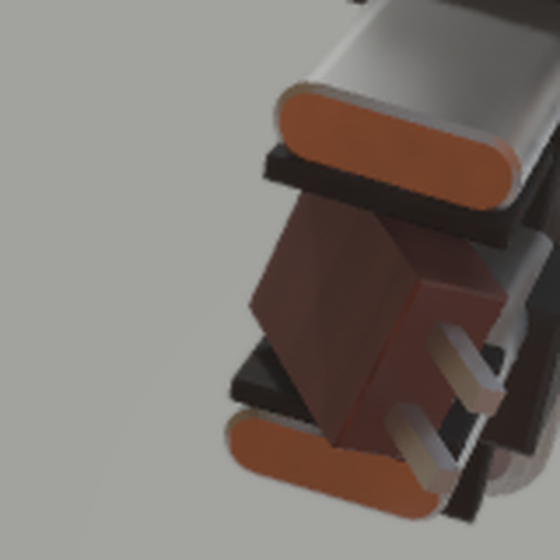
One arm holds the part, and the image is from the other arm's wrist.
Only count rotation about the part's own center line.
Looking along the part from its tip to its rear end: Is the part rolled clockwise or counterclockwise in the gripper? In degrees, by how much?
Clockwise, 13°
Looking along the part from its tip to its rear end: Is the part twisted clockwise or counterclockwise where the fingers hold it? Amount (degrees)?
Clockwise, 13°
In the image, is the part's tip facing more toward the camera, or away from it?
Toward
